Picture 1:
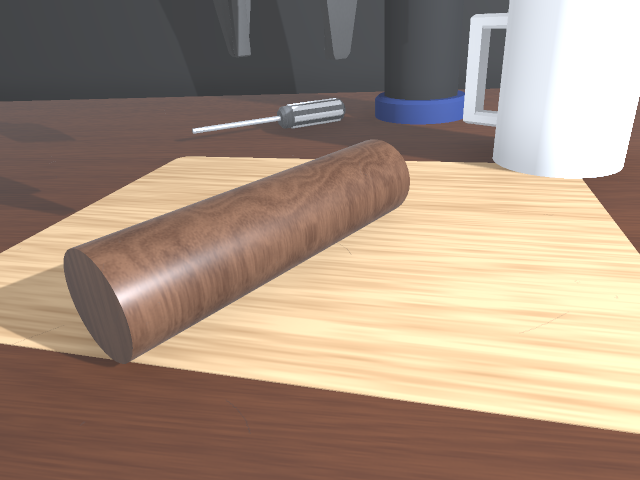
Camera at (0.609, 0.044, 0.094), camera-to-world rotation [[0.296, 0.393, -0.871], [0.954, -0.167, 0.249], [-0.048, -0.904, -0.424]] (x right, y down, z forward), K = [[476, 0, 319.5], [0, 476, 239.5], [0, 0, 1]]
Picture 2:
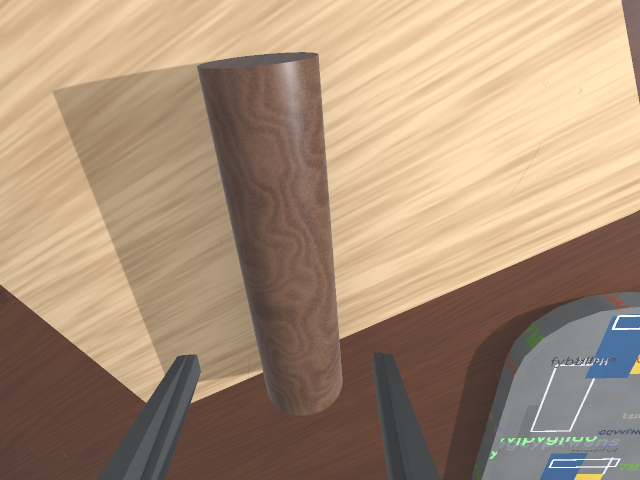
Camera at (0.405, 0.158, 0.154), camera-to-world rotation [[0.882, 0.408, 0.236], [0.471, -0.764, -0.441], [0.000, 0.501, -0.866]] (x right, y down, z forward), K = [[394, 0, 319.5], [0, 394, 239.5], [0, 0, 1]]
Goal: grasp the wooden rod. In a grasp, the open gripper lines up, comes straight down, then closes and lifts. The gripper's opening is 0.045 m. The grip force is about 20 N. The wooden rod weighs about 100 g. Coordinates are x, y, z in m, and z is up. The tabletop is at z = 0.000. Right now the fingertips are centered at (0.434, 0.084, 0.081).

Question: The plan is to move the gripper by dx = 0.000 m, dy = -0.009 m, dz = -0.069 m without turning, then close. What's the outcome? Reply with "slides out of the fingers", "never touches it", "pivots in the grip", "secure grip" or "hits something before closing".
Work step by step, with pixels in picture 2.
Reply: Open fingertips: (234, 250) and (341, 249)
Their height above the table: 0.013 m
Way in: clear.
The fingers overlap it by 0.025 m from their tips.
Width at the pads: 0.037 m
Once gripped, the pads press on it head-on.
Weight: about 100 g
Center of mass: (286, 258), 0.001 m horizontally from the middle of where it's gripped
The pads can hold that.
Answer: secure grip

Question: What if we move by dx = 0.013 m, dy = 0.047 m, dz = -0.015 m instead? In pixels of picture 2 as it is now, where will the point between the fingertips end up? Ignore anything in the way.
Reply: (420, 212)

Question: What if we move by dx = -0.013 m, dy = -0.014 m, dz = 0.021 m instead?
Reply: (198, 452)
